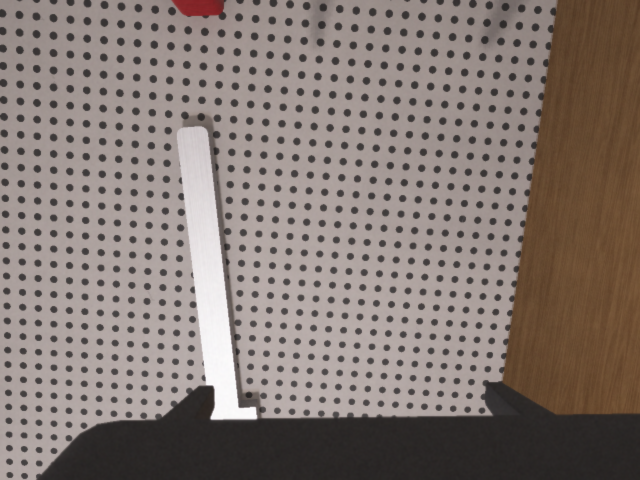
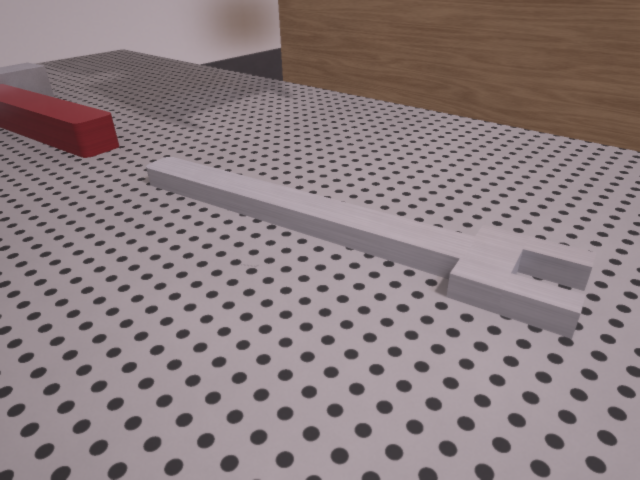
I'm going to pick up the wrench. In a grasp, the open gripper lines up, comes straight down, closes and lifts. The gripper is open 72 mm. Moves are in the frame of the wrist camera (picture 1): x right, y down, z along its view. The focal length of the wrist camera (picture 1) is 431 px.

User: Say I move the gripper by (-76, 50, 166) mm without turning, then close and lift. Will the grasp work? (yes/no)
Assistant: yes

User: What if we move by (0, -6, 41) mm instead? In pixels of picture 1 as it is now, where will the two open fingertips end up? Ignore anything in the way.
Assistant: (242, 338) and (441, 336)

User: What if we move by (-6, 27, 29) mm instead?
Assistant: (219, 444) and (434, 441)

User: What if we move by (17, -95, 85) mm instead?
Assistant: (296, 122) and (451, 122)

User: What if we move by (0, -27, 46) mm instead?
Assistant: (245, 278) and (437, 277)

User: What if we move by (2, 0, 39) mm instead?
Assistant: (246, 356) and (447, 354)

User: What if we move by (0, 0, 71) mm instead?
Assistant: (255, 336) and (422, 334)

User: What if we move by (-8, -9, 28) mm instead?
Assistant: (210, 337) and (428, 335)

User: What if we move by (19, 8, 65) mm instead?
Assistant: (298, 359) and (470, 357)
